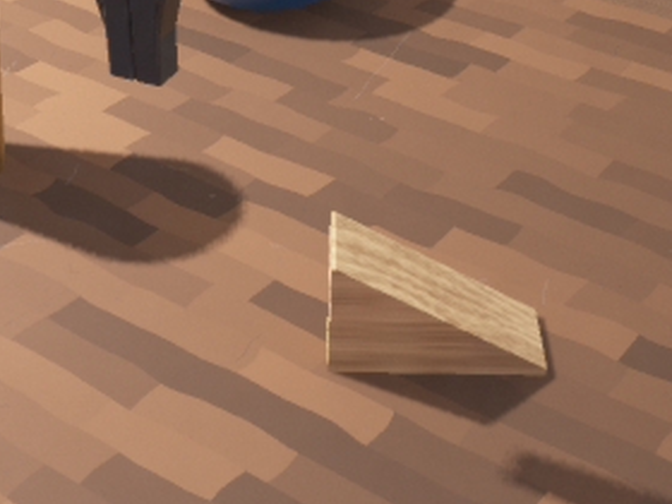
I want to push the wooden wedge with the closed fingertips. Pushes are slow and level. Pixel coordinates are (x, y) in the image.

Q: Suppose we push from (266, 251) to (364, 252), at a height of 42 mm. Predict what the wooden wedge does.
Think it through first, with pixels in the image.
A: In the image, it goes mostly right.
The center of mass is at (405, 309). Projected to the push's height, it's at (409, 253).
The push's line passes through the center of mass.
Pushing right, through the center of mass, slides it with almost no turn.
Answer: It slides along with almost no turn.
